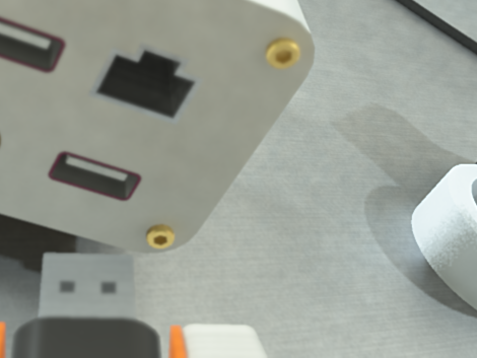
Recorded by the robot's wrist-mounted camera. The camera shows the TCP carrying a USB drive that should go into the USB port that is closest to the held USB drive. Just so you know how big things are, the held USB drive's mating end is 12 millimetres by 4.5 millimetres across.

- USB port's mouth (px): (94, 176)
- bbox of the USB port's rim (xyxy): [49, 152, 139, 199]
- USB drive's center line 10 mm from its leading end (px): (87, 327)
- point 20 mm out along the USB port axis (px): (93, 281)
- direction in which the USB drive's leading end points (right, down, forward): [-0.01, -0.57, 0.82]
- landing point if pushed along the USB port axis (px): (90, 175)

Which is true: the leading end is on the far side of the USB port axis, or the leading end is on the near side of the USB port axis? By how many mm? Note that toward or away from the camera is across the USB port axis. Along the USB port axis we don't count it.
0.2 mm to the near side

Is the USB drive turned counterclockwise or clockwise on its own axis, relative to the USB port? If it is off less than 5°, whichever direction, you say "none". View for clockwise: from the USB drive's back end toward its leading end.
counterclockwise

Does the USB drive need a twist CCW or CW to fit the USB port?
It needs a 21° twist CW.

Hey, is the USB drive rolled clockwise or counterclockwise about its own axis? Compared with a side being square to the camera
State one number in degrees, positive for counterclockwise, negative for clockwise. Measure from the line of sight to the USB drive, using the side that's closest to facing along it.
-1
